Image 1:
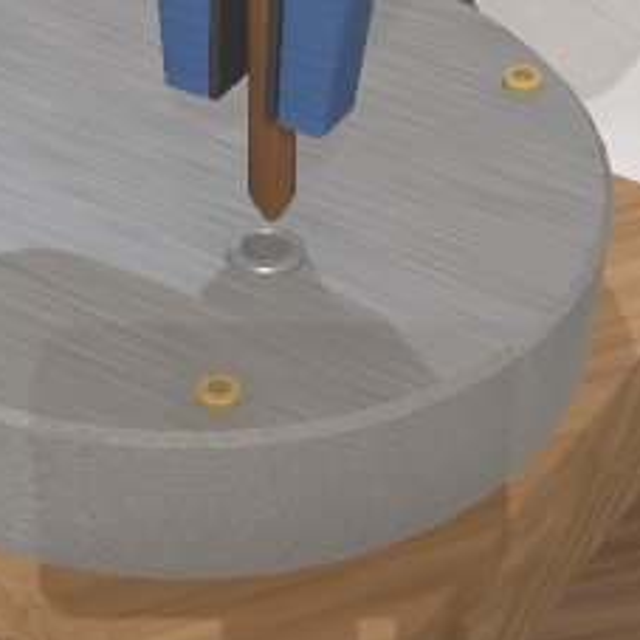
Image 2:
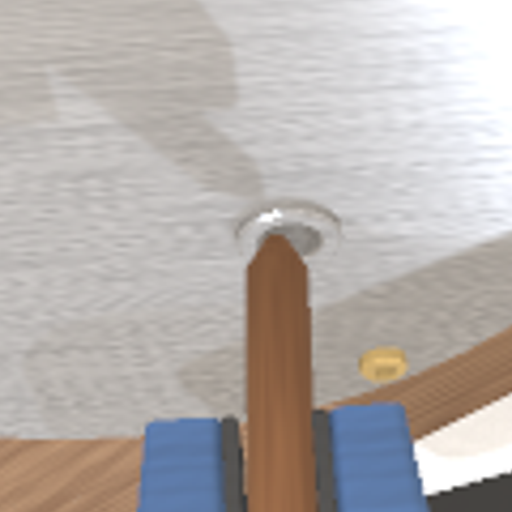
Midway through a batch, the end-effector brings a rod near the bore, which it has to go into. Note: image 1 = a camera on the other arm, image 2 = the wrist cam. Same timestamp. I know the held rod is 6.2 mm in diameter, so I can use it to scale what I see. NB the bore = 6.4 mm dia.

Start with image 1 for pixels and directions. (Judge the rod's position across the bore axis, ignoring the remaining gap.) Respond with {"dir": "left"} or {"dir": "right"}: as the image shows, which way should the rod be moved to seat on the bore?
{"dir": "left"}

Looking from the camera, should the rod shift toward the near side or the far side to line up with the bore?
Near side

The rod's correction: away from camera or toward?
Toward the camera.
